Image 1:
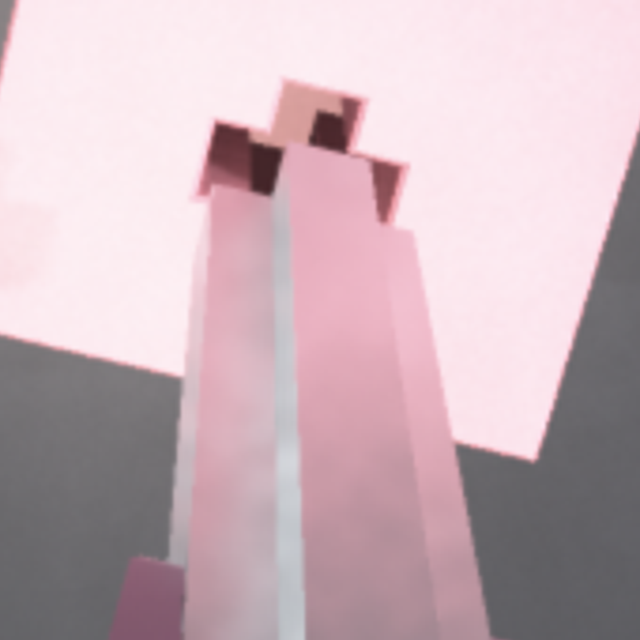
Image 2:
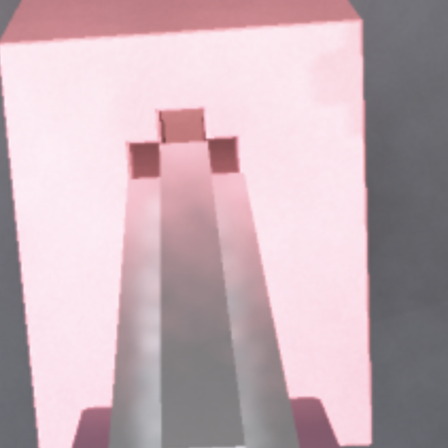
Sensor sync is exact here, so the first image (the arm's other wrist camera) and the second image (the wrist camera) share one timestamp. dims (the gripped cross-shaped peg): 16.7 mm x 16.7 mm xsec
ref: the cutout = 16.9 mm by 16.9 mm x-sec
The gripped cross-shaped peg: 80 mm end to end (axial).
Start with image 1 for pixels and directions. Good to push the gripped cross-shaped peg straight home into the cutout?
Yes. It's lined up and straight, so slide it straight in.
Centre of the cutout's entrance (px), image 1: (299, 182)
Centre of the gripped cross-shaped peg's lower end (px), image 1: (302, 245)
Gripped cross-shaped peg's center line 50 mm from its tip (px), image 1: (318, 545)
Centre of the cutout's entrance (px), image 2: (185, 162)
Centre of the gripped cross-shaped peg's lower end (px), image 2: (187, 198)
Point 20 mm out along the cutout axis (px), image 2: (187, 209)
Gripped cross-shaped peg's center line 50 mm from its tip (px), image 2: (197, 365)
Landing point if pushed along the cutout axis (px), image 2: (185, 162)
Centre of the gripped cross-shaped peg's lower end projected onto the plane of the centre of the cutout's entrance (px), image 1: (299, 182)
